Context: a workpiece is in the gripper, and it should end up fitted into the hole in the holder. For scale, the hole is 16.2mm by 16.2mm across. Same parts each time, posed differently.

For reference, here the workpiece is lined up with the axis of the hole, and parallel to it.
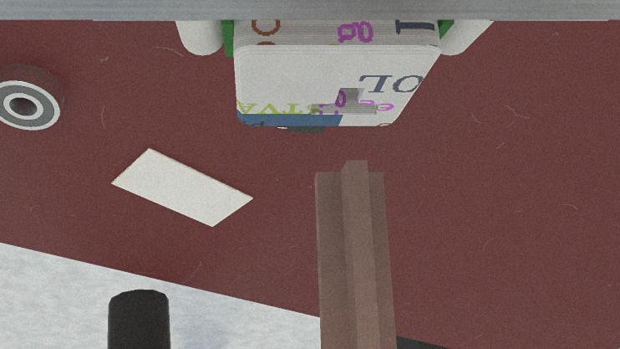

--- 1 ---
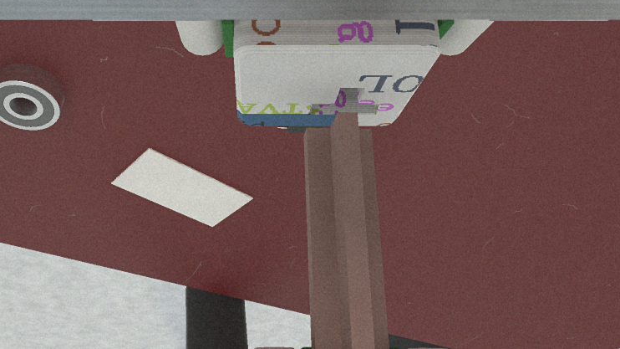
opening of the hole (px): (347, 102)
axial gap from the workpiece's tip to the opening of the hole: 0.0063 m

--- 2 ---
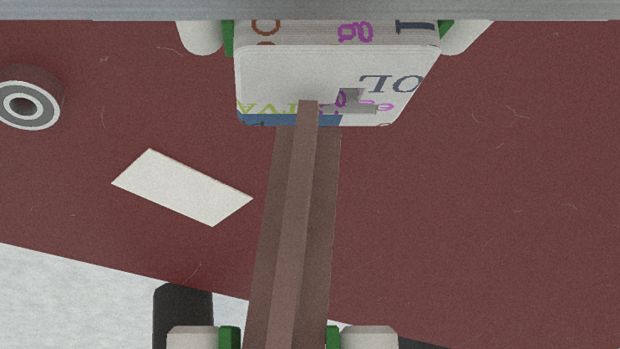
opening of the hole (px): (347, 102)
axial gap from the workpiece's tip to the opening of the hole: 0.0047 m

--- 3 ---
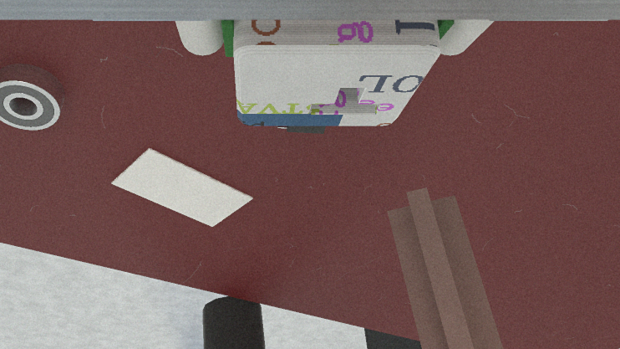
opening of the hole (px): (347, 102)
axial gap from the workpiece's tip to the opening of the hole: 0.0232 m
